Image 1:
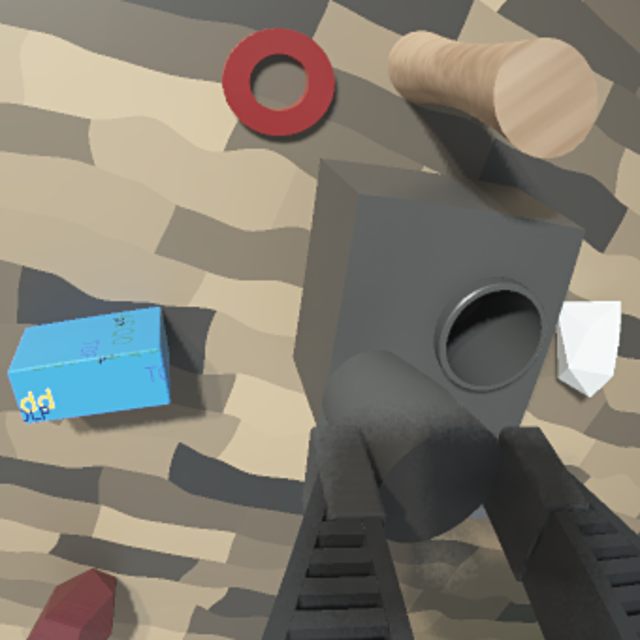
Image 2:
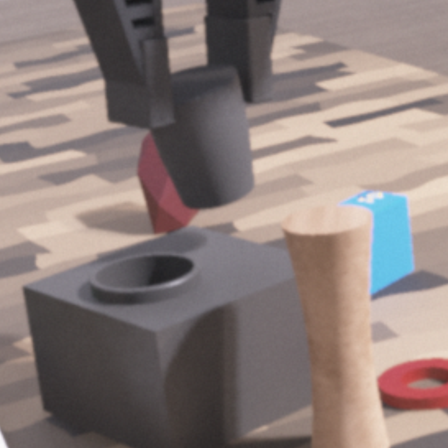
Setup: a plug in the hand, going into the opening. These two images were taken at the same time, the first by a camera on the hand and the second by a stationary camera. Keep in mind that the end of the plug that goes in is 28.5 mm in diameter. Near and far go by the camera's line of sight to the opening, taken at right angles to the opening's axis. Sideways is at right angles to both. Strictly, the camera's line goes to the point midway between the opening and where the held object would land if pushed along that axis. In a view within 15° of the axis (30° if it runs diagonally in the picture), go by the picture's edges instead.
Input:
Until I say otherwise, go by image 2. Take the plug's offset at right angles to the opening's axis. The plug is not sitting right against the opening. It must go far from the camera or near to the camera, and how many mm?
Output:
Near to the camera, by 30.6 mm.
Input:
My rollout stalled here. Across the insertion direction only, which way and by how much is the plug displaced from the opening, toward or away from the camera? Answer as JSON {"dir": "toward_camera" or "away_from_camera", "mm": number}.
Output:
{"dir": "away_from_camera", "mm": 30.6}
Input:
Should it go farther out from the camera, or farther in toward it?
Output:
Farther in toward the camera, 30.6 mm.
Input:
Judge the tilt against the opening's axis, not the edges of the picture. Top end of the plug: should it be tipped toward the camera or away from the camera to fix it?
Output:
away
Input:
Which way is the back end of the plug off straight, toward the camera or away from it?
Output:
Toward the camera, by 6°.
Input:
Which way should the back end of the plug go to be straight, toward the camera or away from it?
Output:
Away from the camera, by 6°.
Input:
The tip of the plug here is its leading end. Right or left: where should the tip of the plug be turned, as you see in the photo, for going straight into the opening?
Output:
left
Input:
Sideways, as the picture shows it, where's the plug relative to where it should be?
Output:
Too far right
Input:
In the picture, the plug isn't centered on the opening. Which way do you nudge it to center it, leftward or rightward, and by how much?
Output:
Leftward, 24.7 mm
